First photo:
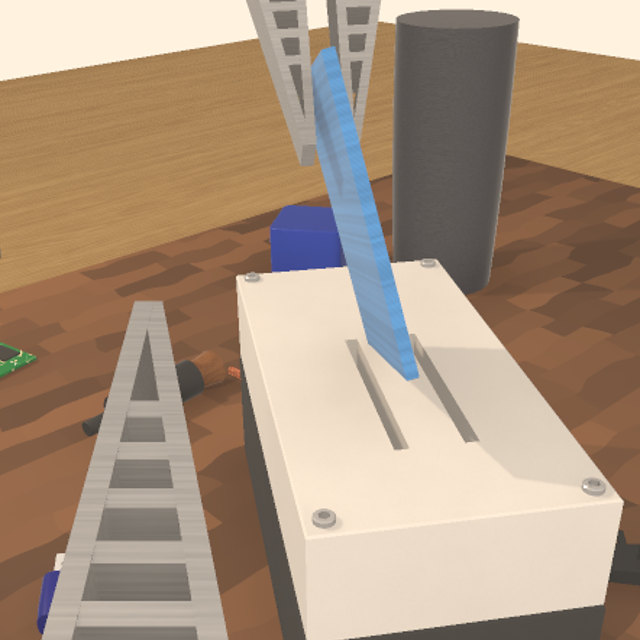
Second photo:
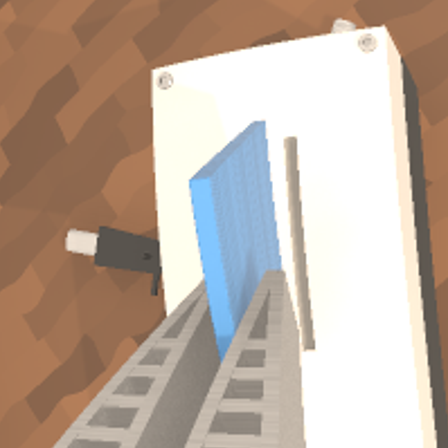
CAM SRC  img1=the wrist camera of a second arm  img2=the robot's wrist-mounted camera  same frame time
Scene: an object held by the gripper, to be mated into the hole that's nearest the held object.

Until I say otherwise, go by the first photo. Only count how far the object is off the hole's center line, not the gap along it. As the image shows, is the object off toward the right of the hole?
Yes

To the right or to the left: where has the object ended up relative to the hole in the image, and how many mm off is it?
To the right, 4.7 mm

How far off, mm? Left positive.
-4.7 mm

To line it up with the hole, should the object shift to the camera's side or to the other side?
the other side

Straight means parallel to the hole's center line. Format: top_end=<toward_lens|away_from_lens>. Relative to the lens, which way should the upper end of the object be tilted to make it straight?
top_end=toward_lens

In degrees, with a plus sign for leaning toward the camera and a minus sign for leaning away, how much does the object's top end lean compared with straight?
-16°

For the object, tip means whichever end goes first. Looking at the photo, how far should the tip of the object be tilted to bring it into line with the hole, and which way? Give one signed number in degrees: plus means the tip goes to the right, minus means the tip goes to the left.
-16°
